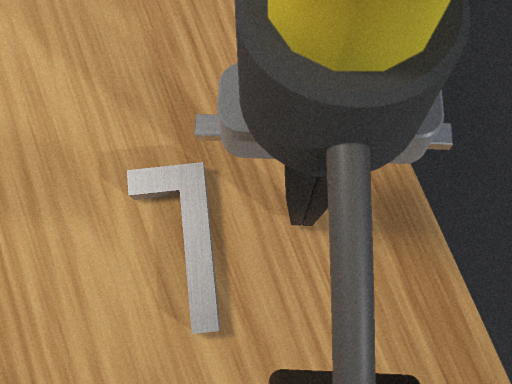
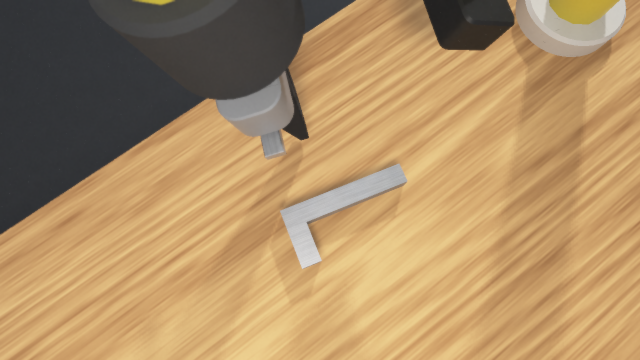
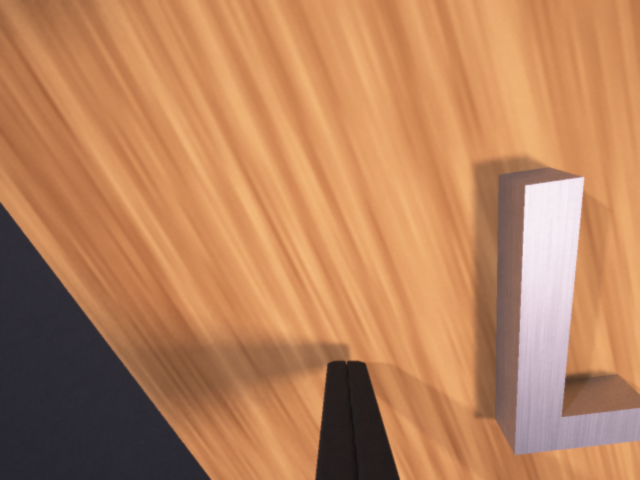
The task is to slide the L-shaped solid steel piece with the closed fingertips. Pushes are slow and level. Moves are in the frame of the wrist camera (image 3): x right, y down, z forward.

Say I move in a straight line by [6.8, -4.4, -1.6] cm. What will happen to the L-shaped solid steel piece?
It slides, and turns clockwise by about 25° (seen from above).

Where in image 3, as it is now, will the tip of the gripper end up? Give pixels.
[562, 246]
